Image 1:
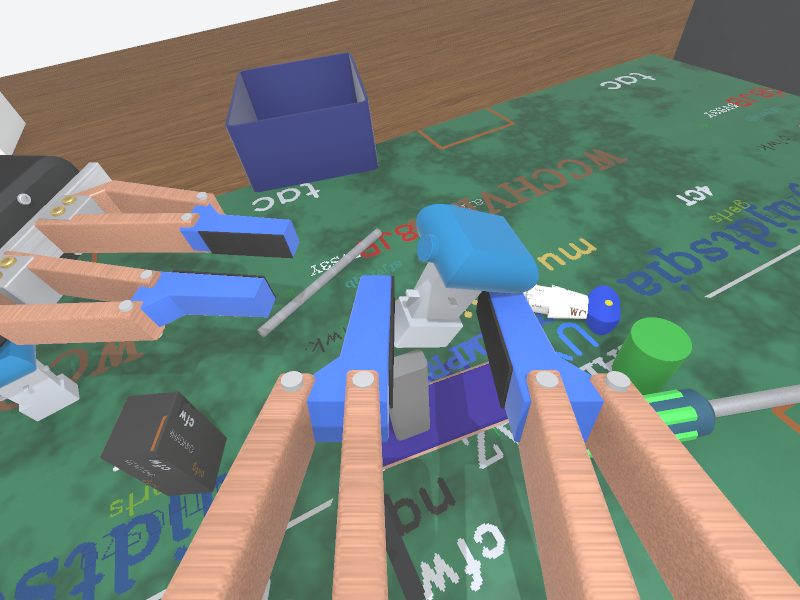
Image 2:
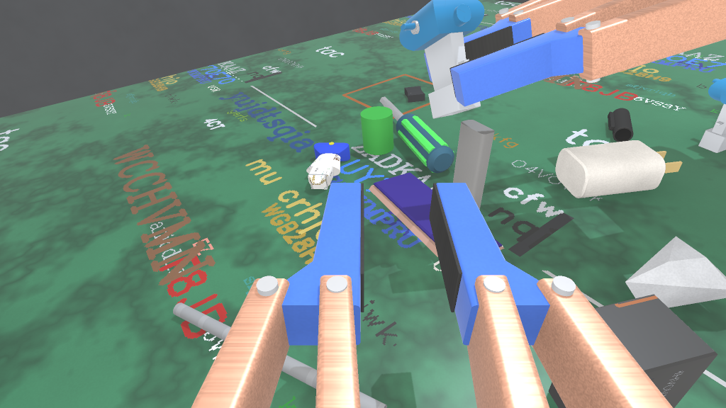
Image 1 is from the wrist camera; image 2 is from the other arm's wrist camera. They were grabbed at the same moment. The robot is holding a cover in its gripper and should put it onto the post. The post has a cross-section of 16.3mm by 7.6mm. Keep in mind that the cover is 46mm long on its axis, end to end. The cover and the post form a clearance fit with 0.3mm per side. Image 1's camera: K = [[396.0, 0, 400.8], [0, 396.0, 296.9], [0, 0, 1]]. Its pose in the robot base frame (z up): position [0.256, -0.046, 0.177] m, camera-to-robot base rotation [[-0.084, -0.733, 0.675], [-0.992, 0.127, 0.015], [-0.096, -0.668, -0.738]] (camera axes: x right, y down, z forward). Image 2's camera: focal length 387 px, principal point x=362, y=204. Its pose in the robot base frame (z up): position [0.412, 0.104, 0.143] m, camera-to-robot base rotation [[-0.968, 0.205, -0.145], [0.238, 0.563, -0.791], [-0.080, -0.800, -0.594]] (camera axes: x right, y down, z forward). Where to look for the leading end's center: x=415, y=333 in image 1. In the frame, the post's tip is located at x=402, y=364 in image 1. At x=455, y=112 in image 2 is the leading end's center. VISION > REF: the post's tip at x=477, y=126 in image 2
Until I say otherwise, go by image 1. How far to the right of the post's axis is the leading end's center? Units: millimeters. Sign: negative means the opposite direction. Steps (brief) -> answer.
Leading end at x=415, y=333, post at x=402, y=364
Gap along the axis ≈ 5.3 mm
Pushed straight on, it lands at x=416, y=341
Its miss has a component of 16.5 px right
Scale that way ≈ 2.89 px/mm
Offset = 16.5 / 2.89 = 5.7 mm
=> +5.7

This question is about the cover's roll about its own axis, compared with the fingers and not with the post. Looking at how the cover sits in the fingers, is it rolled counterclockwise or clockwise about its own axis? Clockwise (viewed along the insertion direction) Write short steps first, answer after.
Across its leading end, its midline runs from x=410, y=319 to x=421, y=348
Square in the fingers, that would run from x=415, y=320 to x=416, y=347
So it's rolled about 19° counterclockwise
=> counterclockwise

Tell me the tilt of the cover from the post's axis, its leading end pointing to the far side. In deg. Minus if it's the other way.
-6

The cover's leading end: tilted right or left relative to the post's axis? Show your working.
Leading end at x=415, y=333
30 mm back along its center line: x=460, y=272
If it were straight, that would be at x=411, y=275
The difference has a component of 50.7 px right
At about 3.47 px/mm, that's 50.7 / 3.47 = 14.6 mm
Its tail end leans asin(14.6 / 30) = 29° that way, so its leading end points left
=> left

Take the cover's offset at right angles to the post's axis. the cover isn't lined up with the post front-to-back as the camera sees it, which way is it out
back, away from the camera

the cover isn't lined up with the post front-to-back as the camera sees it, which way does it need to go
forward, toward the camera

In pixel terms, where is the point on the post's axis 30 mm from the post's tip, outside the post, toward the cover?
x=395, y=312

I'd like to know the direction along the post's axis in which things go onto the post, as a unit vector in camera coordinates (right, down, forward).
[0.07, 0.62, 0.78]

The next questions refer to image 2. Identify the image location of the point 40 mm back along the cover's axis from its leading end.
x=439, y=22

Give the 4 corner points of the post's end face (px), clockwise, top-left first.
x=459, y=122, x=471, y=118, x=496, y=131, x=483, y=134

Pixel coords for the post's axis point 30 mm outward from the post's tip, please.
x=488, y=57

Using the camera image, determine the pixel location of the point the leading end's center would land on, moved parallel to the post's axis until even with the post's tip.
x=454, y=123

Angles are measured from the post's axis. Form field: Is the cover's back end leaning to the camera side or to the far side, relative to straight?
The back end leans 24° to the far side.

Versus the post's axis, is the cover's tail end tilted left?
yes

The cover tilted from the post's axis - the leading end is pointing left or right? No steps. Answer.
right
